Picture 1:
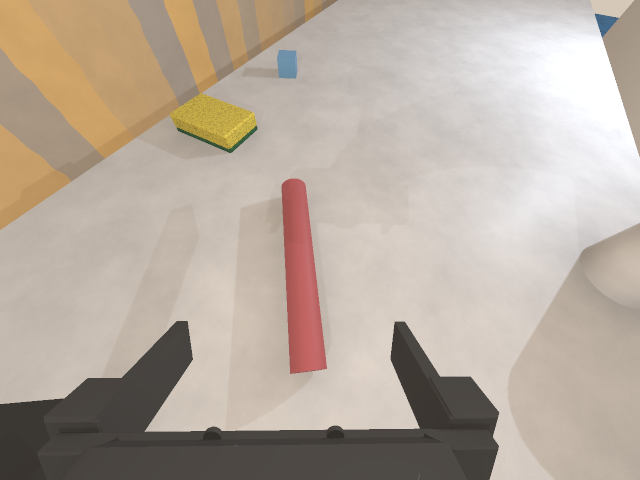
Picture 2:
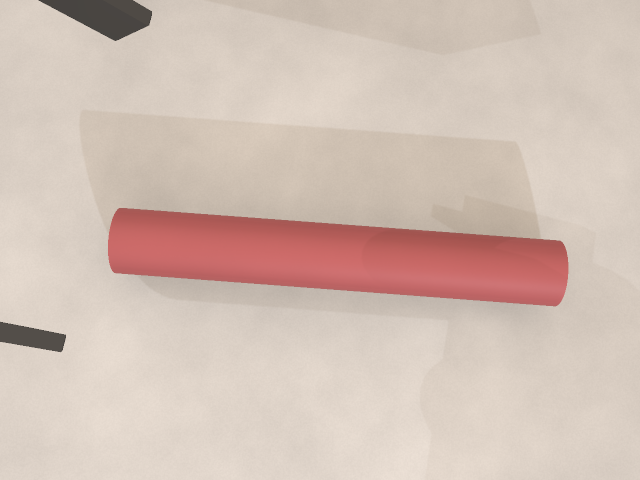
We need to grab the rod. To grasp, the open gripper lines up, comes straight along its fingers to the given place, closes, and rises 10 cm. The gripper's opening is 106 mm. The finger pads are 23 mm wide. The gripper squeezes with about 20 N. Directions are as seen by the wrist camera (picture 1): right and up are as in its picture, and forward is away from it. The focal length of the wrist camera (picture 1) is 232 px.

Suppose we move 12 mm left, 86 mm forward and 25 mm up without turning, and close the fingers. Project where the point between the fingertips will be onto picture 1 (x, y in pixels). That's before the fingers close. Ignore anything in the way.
(290, 271)

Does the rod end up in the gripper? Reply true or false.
false
